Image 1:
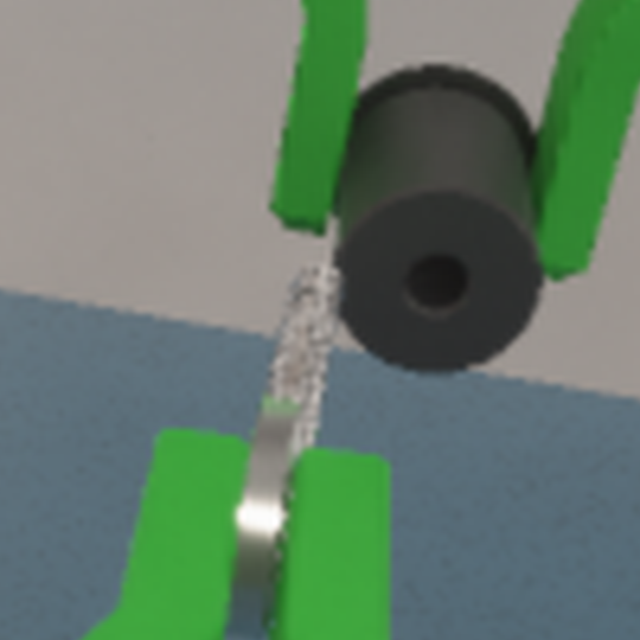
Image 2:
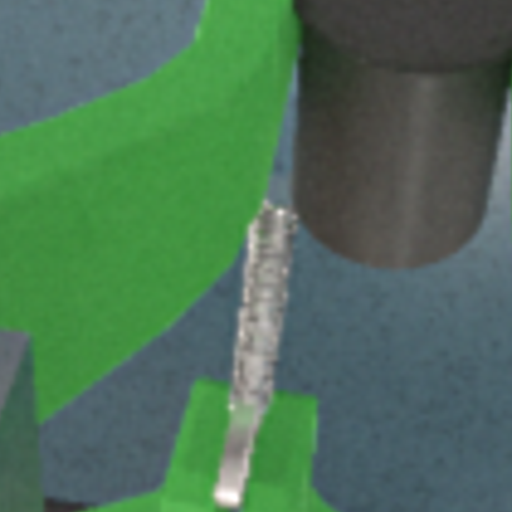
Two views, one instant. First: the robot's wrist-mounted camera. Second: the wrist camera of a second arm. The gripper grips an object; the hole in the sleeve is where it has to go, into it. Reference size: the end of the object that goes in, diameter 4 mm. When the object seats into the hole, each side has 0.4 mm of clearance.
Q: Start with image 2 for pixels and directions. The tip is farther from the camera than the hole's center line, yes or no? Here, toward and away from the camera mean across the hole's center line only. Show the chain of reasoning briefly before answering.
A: Image 2: tip at (279, 191), hole at (389, 193)
Image 1: tip at (317, 283), hole at (437, 284)
Let g be the gap along the axis, d the offset away from image 2's camera, and s the offset to the right in image 2
s ≈ -9.1 mm
In image 2 it looks 1.0 mm out along the axis: 0.67 g - 0.74 d - 0.05 s = 1.0
In image 1 it looks -0.6 mm out along the axis: 0.44 g + 0.85 d + 0.28 s = -0.6
Solving: g = 2.1 mm, d = 1.2 mm
Answer: yes
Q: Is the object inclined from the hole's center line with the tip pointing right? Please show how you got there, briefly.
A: Tip at (279, 191)
30 mm back along its center line: (249, 404)
If it were straight, that would be at (267, 399)
The difference has a component of 17.6 px left
At about 10.28 px/mm, that's 17.6 / 10.28 = 1.7 mm
Its tail end leans asin(1.7 / 30) = 3° that way, so its tip points right
Answer: yes
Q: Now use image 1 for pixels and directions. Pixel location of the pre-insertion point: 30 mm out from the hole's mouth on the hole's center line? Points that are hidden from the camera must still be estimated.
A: (446, 497)
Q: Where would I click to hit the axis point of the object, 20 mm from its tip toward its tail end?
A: (290, 406)
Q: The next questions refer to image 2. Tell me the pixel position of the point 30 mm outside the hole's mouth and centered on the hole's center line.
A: (361, 404)
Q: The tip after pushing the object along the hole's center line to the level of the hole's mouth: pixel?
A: (280, 173)
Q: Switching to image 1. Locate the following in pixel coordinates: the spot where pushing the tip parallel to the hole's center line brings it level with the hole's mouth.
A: (319, 271)
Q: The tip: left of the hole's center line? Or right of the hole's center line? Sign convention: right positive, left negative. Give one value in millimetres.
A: -9.1
